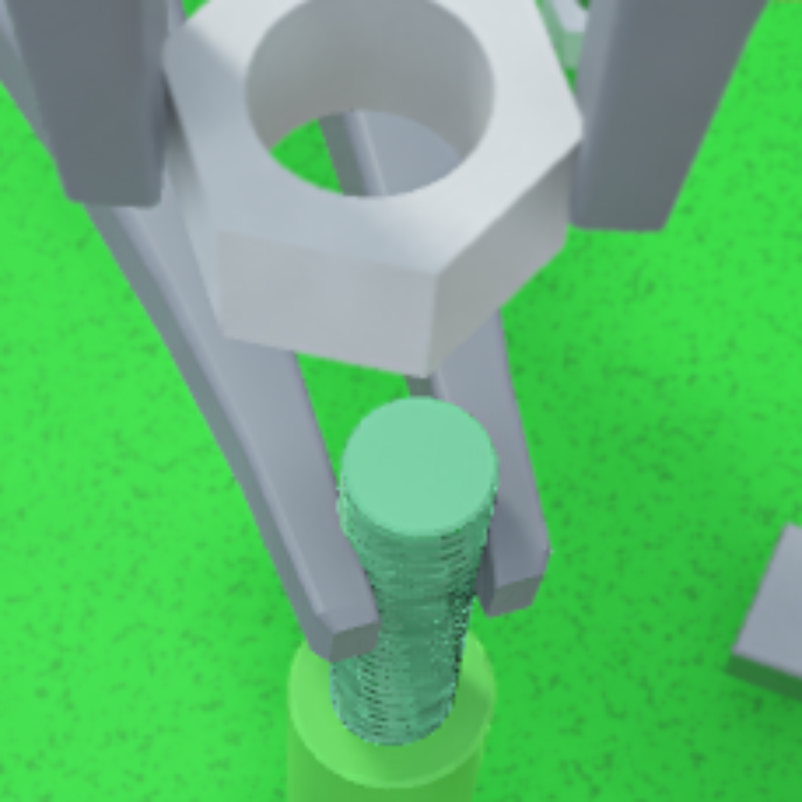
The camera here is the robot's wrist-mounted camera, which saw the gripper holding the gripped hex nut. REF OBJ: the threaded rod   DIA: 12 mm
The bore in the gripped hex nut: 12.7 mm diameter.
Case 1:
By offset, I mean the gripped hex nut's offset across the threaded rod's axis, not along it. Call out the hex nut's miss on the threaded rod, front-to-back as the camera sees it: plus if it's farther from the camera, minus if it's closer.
-8.7 mm
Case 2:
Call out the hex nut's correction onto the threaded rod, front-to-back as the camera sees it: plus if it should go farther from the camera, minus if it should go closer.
+8.7 mm
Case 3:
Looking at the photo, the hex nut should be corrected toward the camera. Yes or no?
No
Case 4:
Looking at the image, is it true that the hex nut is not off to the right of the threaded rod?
Yes
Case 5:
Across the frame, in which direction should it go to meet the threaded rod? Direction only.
right
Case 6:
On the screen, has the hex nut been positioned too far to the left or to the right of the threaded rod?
It has been positioned too far to the left.
